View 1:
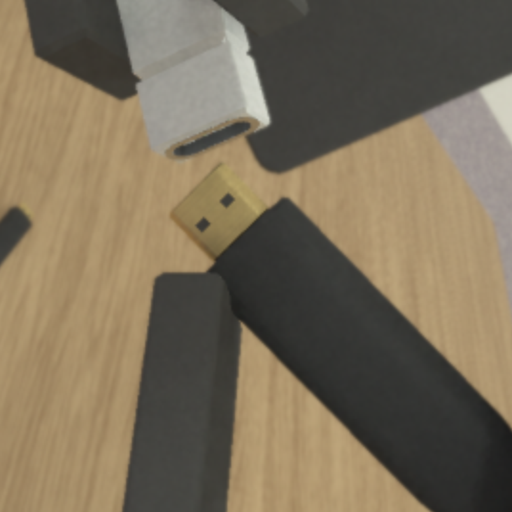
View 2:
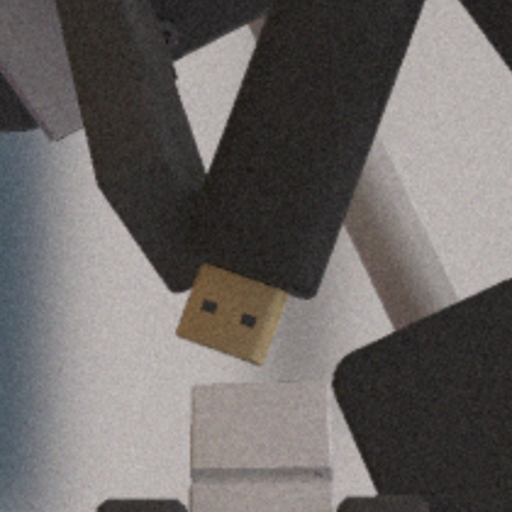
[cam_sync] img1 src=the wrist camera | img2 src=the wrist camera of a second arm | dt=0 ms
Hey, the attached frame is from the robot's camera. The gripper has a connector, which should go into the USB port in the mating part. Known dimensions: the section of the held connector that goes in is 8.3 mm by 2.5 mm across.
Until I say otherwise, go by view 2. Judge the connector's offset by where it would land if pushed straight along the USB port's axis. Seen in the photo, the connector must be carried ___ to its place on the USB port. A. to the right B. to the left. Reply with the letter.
A

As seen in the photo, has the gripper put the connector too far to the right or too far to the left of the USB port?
It has put it too far to the left.

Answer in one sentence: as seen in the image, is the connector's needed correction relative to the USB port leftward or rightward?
Its needed correction is rightward.

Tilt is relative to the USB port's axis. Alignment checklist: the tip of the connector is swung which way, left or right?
left

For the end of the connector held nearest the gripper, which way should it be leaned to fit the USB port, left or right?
left

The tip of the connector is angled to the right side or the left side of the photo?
It is angled to the left side.

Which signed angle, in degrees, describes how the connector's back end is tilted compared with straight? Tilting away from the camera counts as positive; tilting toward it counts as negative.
-27.1°

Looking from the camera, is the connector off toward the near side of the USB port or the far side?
Near side

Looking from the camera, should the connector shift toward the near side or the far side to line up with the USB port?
Far side
